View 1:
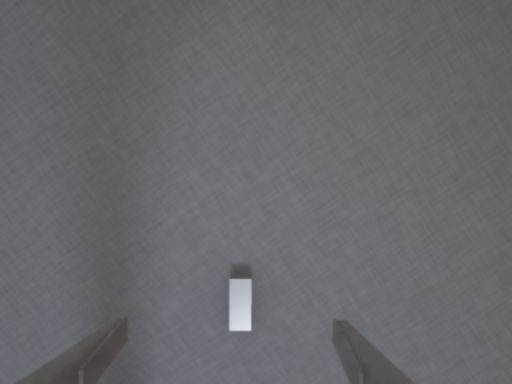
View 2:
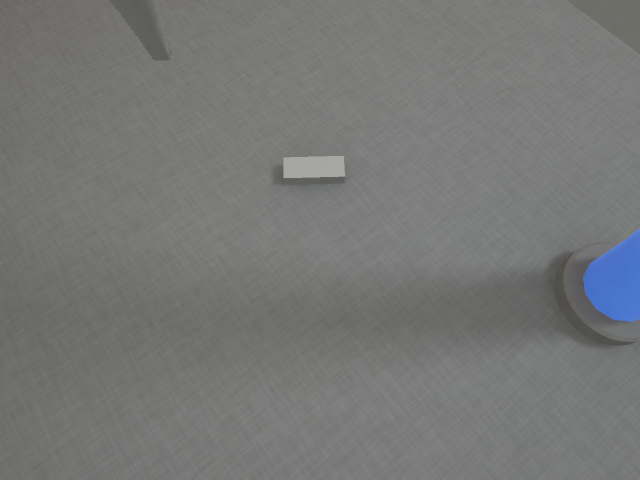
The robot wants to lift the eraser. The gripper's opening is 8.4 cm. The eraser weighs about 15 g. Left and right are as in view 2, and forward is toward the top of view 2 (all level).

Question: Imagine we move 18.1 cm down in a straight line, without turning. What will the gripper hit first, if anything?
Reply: Nothing
